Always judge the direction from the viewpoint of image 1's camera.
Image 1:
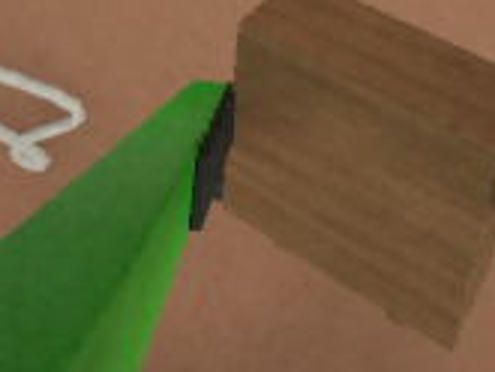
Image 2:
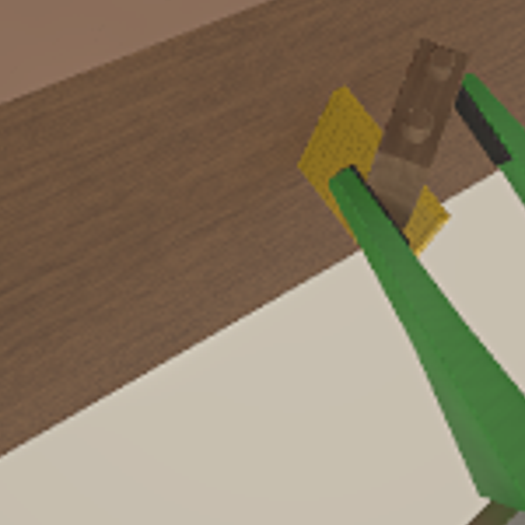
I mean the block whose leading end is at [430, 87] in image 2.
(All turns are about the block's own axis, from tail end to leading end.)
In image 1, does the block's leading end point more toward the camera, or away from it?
Away

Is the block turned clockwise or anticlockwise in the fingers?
Clockwise
